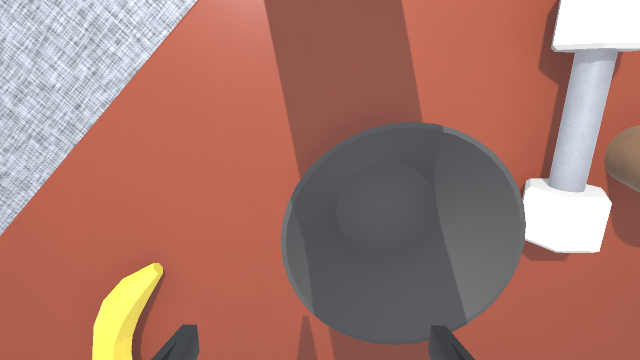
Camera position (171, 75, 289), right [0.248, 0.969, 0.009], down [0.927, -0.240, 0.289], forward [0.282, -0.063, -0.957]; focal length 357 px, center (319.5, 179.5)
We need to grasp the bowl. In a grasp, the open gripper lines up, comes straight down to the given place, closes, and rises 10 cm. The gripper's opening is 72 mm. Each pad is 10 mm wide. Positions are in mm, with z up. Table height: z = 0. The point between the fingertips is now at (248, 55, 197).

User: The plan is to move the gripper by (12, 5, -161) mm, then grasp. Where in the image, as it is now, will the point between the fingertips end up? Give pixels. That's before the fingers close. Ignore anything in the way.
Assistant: (325, 197)

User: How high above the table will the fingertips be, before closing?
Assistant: 35 mm

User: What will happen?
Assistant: It swings in the fingers, since they grip too far from its center of mass.

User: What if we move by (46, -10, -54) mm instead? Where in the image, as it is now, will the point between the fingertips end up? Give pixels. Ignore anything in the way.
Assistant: (319, 339)
